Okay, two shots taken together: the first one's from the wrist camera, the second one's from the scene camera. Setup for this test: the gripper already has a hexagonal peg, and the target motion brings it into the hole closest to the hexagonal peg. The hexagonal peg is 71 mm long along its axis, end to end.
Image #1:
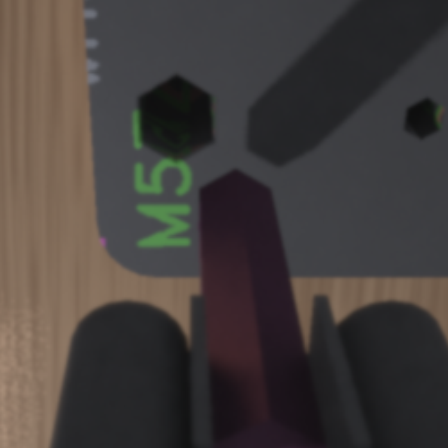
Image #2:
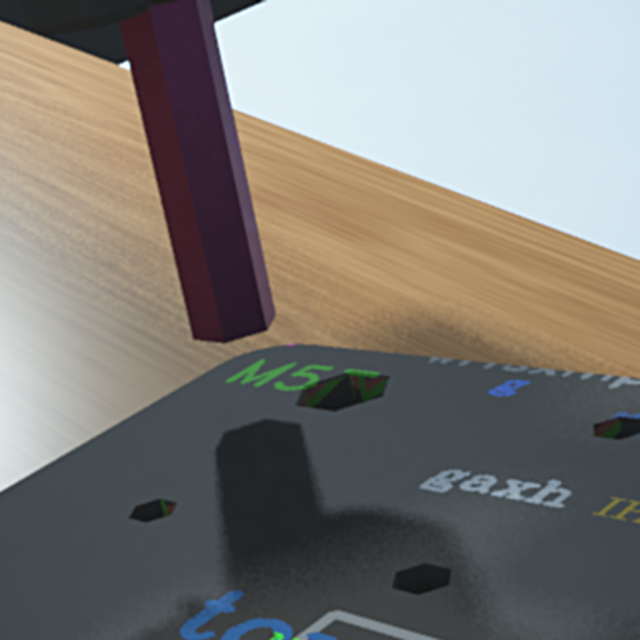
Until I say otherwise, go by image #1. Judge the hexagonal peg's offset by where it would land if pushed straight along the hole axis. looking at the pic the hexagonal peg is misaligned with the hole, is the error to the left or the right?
to the right

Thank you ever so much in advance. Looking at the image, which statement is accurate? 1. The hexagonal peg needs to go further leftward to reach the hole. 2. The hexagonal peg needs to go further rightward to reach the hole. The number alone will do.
1

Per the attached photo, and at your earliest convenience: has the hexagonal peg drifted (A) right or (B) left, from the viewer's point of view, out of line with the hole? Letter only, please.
A

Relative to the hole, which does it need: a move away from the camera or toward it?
toward

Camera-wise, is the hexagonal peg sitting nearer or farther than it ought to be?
farther

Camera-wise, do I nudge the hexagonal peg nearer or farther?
nearer
